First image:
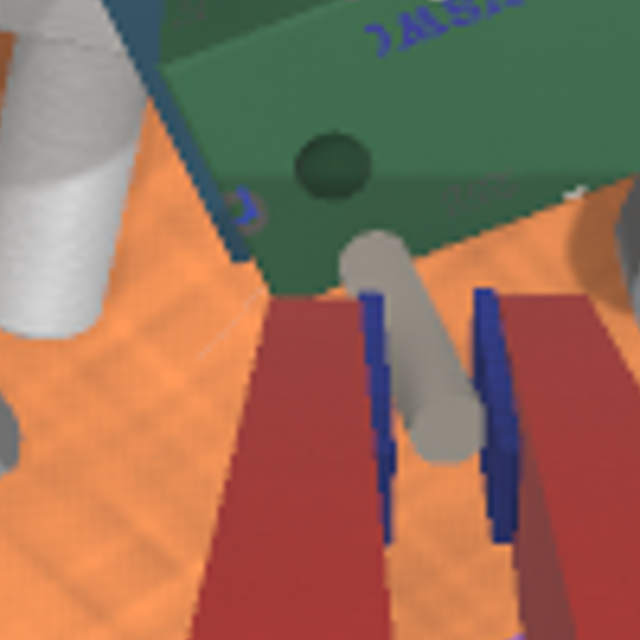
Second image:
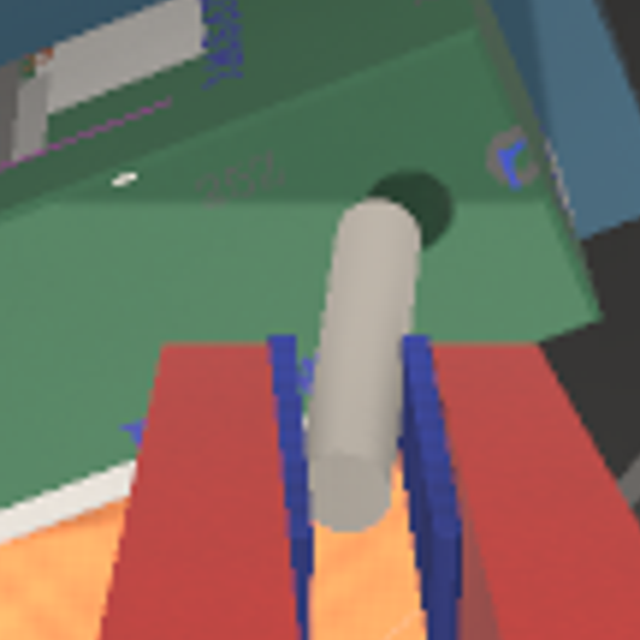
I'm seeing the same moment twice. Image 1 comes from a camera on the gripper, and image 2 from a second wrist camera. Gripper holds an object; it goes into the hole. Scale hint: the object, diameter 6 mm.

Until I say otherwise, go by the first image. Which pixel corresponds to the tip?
[374, 263]
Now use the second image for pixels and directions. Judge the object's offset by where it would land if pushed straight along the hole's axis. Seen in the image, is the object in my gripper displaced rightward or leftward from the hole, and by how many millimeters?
Leftward, 2.5 mm
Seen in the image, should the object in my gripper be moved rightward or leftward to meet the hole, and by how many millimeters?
Rightward, 2.5 mm
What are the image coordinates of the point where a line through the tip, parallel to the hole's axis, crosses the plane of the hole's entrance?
[368, 168]
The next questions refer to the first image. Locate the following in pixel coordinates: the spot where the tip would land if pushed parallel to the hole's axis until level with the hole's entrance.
[369, 204]
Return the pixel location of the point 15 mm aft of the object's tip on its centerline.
[411, 346]
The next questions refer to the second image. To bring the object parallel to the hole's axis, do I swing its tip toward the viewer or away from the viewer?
Away
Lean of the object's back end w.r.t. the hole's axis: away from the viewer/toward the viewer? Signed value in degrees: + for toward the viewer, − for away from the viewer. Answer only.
-2.4
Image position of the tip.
[378, 236]
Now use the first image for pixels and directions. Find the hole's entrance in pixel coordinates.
[333, 168]
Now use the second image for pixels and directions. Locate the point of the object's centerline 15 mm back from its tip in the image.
[361, 363]
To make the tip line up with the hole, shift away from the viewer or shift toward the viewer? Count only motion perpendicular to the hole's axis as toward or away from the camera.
Away
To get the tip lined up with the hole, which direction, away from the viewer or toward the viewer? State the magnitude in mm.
4.1 mm away
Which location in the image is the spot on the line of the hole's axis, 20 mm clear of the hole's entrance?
[434, 356]
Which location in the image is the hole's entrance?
[408, 211]
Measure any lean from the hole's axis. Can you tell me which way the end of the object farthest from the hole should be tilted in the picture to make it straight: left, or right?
Right
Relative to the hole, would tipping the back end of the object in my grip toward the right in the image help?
Yes
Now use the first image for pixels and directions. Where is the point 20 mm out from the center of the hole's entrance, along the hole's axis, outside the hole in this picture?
[340, 286]
